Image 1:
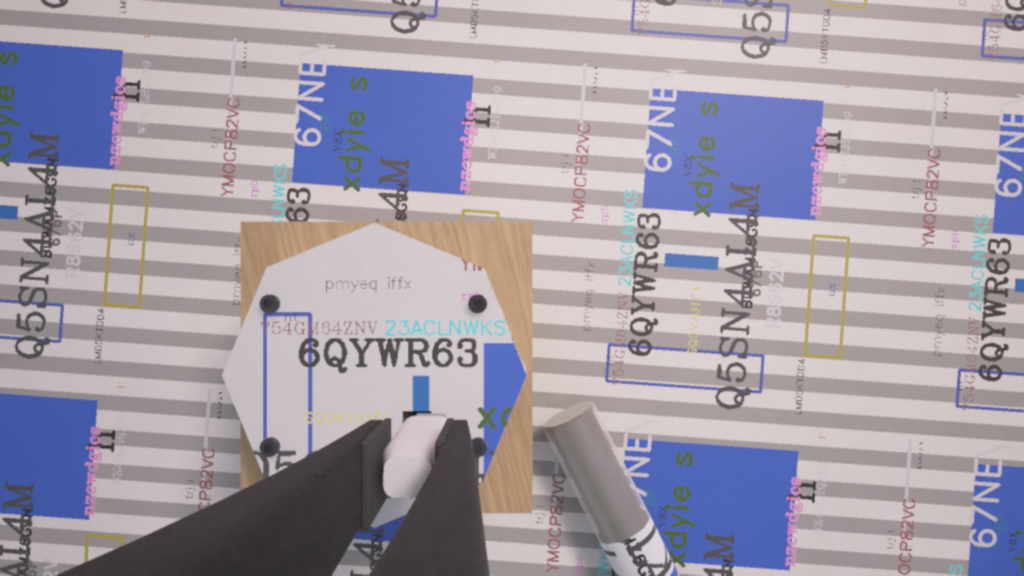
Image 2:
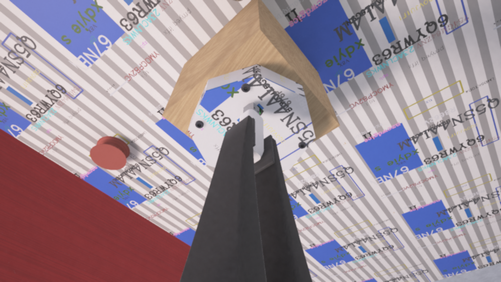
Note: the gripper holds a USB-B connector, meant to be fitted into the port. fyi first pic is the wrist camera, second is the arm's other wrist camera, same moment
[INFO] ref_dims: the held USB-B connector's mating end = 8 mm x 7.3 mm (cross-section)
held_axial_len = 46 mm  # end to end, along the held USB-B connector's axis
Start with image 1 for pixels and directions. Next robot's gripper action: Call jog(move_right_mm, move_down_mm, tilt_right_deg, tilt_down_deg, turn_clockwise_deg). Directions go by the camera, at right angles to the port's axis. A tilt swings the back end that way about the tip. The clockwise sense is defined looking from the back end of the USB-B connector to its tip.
jog(-4.5, -0.2, -2, 1, 0)
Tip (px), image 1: (431, 426)
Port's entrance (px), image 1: (417, 424)
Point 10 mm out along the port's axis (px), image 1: (411, 433)
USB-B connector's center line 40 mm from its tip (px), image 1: (411, 468)
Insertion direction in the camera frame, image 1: [0.00, 0.00, 1.00]
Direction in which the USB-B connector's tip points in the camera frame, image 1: [-0.03, 0.01, 1.00]
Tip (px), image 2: (252, 108)
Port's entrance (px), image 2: (256, 111)
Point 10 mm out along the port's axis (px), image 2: (256, 120)
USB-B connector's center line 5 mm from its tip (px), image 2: (251, 112)
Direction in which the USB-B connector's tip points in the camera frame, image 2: [0.03, -0.61, 0.79]
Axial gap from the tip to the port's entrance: 1 mm
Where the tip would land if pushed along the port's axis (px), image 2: (252, 107)
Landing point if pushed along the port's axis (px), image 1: (432, 424)
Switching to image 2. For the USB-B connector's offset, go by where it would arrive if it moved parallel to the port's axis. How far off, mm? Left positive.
3 mm
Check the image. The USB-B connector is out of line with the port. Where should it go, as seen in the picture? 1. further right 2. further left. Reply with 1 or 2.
1
